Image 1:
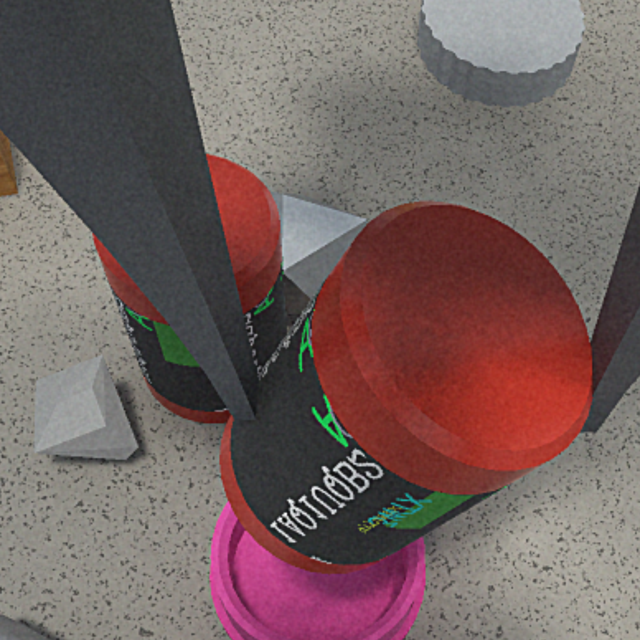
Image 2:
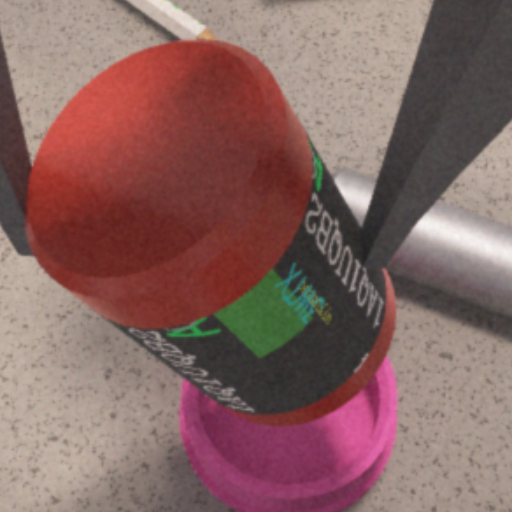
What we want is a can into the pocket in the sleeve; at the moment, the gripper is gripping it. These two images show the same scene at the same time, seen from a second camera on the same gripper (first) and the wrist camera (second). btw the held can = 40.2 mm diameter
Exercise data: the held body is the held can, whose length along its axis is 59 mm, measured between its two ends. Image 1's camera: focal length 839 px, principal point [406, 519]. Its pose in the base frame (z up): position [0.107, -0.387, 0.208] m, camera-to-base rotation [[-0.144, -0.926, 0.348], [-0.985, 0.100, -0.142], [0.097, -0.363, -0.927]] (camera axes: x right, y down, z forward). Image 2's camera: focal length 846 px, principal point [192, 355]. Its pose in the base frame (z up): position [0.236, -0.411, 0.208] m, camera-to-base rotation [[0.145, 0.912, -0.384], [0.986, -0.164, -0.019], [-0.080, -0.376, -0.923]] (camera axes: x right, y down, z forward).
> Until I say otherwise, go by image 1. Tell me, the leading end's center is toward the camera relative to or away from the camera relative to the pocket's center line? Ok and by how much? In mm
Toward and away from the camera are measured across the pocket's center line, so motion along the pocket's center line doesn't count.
Away, 1 mm

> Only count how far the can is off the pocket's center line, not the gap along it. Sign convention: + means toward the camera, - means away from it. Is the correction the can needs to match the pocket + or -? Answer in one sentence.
The correction is +.

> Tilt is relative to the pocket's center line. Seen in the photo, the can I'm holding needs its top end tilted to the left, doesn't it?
Yes

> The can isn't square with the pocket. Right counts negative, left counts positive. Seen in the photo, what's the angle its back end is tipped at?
-22°

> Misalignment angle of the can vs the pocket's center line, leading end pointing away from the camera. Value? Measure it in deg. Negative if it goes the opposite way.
3

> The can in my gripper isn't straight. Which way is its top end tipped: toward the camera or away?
Toward the camera.
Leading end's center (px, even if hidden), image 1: [319, 475]
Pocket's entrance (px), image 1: [319, 551]
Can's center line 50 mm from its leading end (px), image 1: [450, 354]
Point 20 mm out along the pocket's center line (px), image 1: [319, 520]
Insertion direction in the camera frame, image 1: [-0.10, 0.36, 0.93]
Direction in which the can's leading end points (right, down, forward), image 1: [-0.46, 0.30, 0.84]
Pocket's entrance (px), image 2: [288, 392]
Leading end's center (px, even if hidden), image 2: [293, 328]
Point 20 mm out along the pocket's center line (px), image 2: [290, 360]
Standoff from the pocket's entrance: 40 mm
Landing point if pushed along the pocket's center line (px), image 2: [288, 398]
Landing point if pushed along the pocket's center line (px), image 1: [319, 545]
